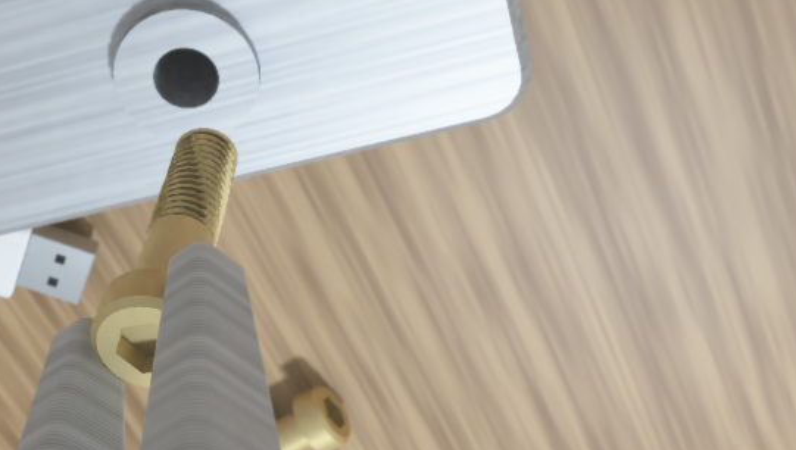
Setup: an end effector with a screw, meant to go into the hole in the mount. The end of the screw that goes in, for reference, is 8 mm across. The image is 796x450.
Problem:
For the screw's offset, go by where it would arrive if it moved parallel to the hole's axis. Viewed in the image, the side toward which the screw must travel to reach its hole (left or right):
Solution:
Left
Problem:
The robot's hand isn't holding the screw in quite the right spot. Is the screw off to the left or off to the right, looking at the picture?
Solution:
It's off to the right.
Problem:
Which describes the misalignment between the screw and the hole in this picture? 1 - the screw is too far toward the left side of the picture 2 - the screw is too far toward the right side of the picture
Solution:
2
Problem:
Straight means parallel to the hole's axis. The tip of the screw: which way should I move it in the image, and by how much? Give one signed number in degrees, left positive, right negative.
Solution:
3°
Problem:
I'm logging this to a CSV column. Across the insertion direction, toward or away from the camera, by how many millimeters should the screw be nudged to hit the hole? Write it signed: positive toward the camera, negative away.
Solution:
-2.6
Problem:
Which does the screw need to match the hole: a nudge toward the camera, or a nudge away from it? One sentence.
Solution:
It needs a nudge away from the camera.
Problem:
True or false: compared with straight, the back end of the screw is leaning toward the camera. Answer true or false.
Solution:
false
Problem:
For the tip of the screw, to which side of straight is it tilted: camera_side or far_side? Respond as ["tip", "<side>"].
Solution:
["tip", "camera_side"]
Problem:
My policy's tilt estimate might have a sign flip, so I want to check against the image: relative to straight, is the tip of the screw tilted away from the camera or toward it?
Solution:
The tip is tilted toward the camera.
